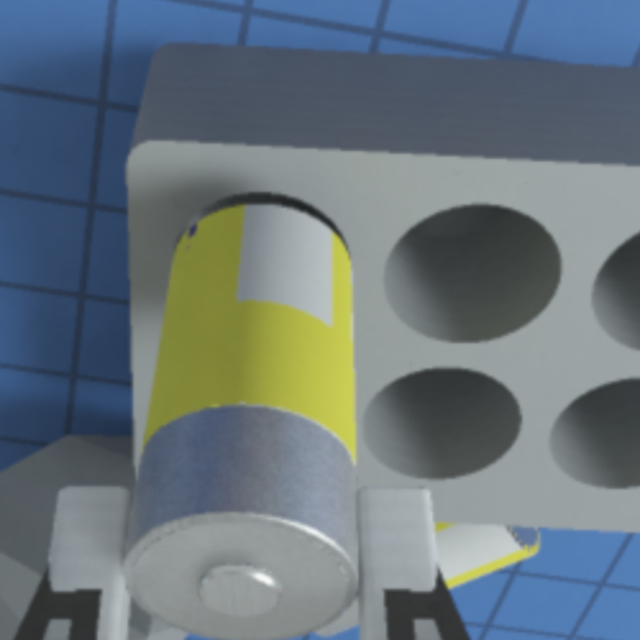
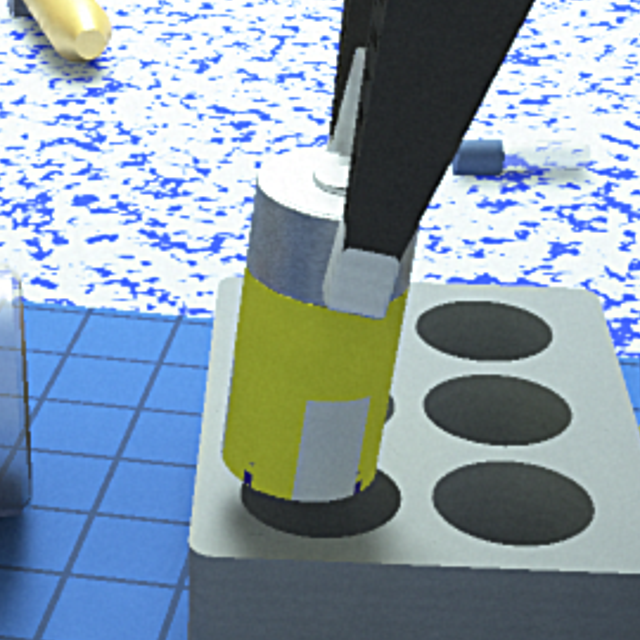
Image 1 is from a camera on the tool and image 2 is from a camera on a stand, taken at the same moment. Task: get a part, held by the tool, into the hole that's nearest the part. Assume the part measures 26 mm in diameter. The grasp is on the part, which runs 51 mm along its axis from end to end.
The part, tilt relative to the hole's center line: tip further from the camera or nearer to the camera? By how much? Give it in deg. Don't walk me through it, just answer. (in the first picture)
5° nearer
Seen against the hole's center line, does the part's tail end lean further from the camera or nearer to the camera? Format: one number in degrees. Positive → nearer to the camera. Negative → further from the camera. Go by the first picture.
-5
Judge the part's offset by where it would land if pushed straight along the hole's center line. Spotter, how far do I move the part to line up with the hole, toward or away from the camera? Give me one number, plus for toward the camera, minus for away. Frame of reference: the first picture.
-4.0 mm
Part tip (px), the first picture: [261, 271]
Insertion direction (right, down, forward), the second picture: [-0.02, 0.87, 0.49]
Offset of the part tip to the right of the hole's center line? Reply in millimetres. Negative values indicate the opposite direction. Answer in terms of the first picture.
+0.1
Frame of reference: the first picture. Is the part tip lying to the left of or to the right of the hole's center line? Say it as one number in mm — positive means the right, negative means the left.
+0.1
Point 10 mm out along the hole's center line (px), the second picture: [323, 443]
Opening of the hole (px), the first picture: [261, 265]
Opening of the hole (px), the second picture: [320, 494]
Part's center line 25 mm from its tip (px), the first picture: [252, 406]
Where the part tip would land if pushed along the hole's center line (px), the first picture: [262, 244]
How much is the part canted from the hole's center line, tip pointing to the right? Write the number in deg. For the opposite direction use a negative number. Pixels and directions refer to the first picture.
+1
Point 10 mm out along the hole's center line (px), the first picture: [260, 308]
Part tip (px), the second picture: [298, 460]
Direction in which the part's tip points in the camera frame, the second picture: [-0.11, 0.85, 0.51]
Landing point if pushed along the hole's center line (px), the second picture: [296, 493]
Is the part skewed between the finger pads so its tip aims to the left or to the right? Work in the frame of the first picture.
Right
